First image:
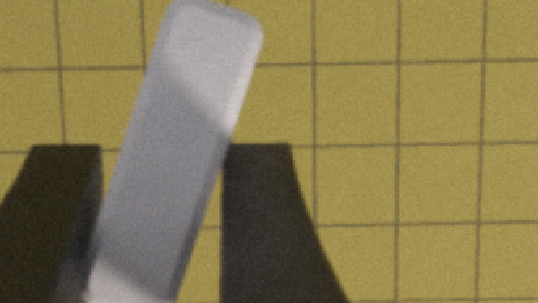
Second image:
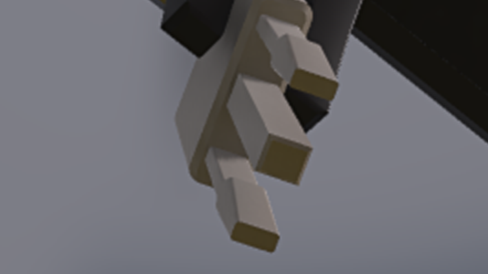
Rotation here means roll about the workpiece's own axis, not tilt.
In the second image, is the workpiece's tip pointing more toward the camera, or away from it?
toward
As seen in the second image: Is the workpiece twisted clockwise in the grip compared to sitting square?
no
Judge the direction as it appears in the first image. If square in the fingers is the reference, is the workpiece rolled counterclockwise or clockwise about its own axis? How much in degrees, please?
clockwise, 19°
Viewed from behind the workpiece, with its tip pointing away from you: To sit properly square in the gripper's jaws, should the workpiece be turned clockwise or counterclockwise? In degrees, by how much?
counterclockwise, 19°
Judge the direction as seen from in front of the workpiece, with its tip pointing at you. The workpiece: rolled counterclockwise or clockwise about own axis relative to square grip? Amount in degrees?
counterclockwise, 19°
